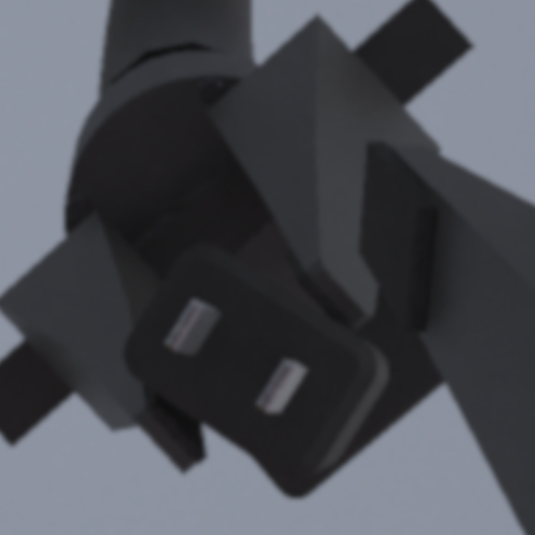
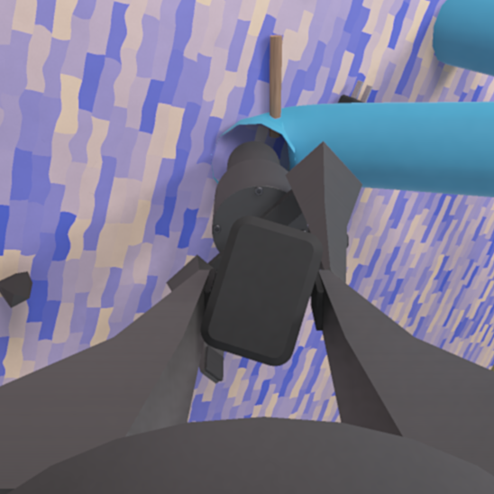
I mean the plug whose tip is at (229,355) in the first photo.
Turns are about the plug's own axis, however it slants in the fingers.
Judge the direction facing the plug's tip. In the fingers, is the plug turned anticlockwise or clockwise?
Anticlockwise
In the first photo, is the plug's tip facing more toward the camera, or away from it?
Toward
